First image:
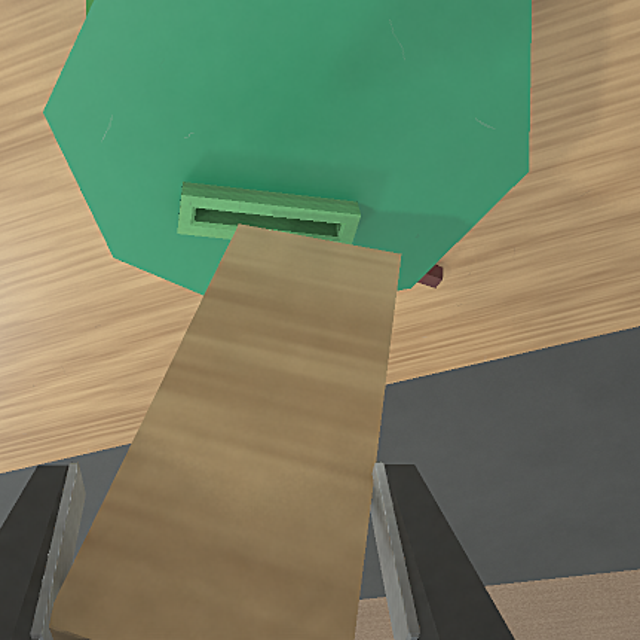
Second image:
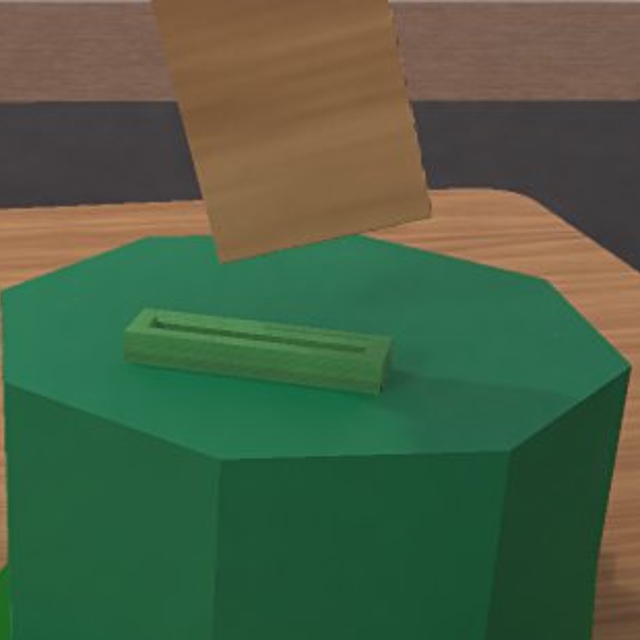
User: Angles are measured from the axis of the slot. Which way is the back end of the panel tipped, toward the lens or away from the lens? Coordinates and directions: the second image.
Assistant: Away from the lens
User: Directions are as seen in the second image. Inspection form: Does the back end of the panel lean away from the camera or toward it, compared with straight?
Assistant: The back end leans 1.7° away from the camera.
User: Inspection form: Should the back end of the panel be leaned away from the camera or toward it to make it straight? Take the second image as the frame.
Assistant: The back end should be leaned 1.7° toward the camera.
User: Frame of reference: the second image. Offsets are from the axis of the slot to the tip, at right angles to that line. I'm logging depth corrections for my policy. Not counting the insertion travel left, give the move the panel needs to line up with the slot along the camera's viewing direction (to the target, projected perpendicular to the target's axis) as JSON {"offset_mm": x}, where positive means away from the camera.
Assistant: {"offset_mm": -5.1}
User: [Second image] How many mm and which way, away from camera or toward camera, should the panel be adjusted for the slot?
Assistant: 5.1 mm toward the camera.
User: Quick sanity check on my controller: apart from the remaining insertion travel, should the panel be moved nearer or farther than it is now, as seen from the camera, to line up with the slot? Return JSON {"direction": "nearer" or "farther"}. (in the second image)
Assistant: {"direction": "nearer"}
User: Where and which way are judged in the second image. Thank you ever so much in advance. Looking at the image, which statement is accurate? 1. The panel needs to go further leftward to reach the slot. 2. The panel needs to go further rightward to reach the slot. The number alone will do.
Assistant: 1
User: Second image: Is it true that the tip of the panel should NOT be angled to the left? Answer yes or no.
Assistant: no
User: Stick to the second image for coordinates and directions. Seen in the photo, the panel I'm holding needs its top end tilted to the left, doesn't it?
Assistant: No
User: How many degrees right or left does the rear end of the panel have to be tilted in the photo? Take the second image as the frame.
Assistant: 16.7° right.
